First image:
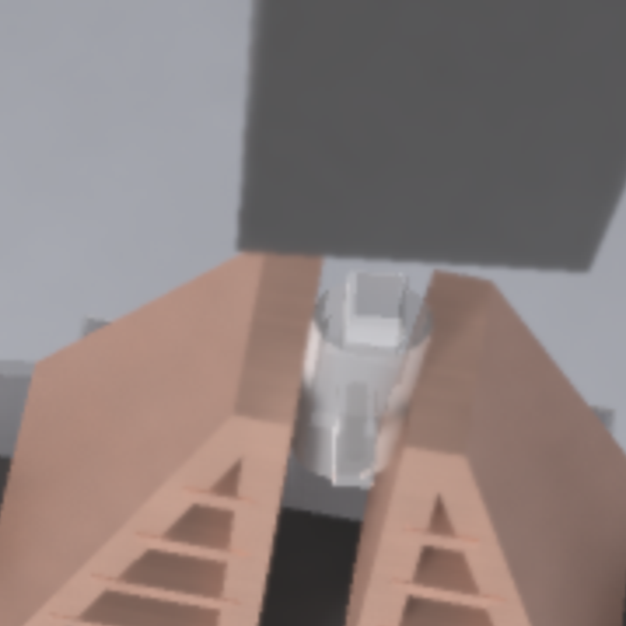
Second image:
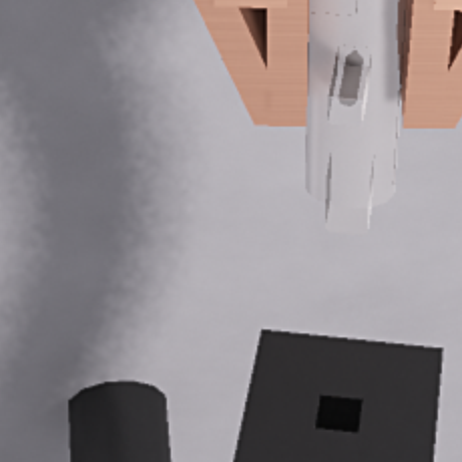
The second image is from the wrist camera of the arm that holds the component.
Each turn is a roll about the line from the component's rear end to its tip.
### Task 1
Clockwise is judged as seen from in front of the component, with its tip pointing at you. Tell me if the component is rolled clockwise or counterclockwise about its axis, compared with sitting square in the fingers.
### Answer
Counterclockwise
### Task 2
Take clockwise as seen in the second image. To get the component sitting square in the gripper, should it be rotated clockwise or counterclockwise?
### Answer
Counterclockwise
